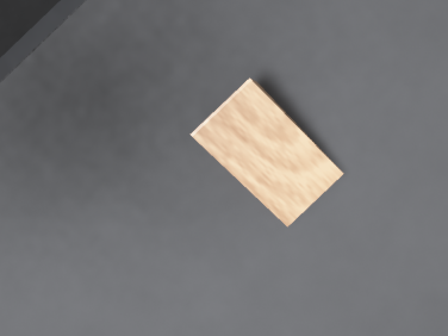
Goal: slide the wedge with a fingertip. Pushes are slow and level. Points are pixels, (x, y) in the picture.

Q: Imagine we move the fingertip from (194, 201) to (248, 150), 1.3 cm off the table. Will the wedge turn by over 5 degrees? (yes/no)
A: no
